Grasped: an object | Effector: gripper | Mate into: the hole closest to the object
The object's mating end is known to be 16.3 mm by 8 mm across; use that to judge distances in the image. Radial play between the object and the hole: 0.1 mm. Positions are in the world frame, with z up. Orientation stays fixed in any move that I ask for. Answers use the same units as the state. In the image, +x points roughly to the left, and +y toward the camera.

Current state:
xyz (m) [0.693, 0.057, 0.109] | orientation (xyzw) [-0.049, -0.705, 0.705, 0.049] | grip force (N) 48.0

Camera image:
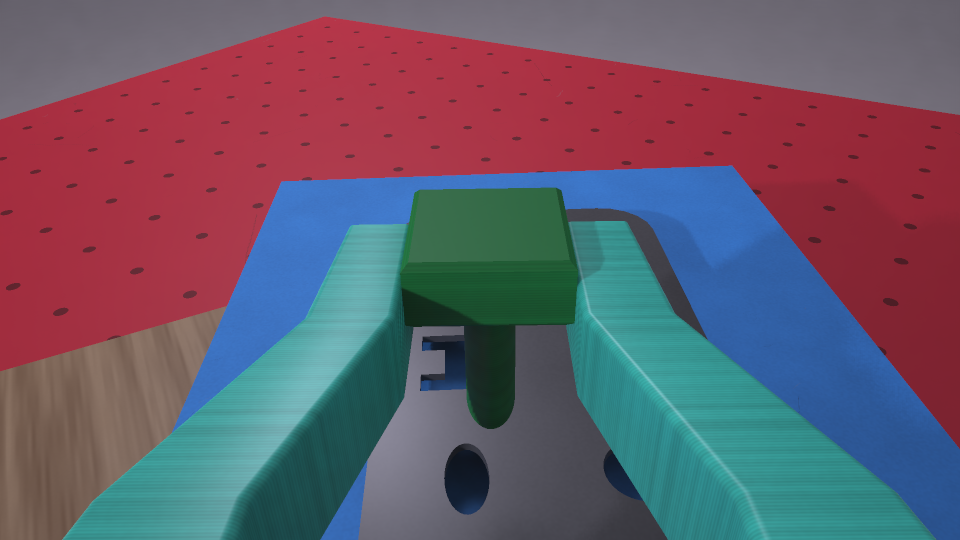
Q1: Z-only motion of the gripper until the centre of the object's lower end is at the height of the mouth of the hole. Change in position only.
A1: [0.000, 0.000, -0.021]
